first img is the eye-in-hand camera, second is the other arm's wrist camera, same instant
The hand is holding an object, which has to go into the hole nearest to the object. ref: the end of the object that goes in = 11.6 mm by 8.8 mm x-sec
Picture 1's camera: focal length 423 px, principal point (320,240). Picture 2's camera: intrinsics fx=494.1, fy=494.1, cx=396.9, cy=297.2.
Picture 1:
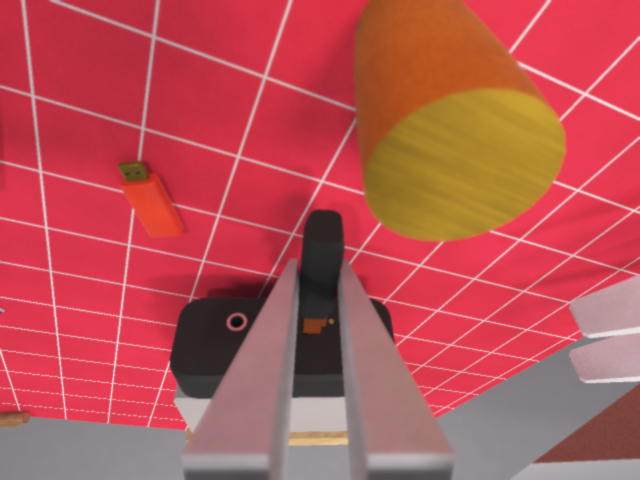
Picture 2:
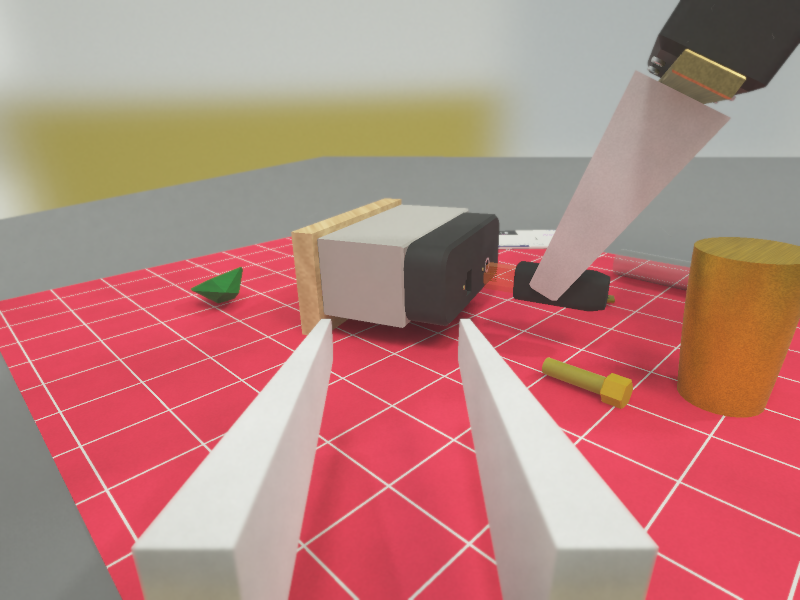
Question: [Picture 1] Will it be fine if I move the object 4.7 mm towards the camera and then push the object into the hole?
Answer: Not yet. That move goes the wrong way. Swing the object's tail end 3° left, pivoting on its tip. Move the object 4.7 mm away from the camera. Then push it straight in.

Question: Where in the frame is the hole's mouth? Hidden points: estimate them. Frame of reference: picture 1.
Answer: (311,321)

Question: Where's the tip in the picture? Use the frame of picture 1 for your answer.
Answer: (311,320)

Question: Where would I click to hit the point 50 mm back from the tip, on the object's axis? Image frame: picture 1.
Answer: (324,236)

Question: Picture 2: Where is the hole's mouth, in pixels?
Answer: (469,282)

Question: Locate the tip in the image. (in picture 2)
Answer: (486,275)

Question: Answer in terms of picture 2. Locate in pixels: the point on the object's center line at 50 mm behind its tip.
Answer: (595,291)

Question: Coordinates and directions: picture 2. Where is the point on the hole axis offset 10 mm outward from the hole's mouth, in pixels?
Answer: (488,284)

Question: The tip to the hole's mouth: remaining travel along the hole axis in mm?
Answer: 8.8 mm

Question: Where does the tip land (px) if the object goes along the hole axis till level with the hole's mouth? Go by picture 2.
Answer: (469,273)

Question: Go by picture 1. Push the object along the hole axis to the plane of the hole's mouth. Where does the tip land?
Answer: (311,331)
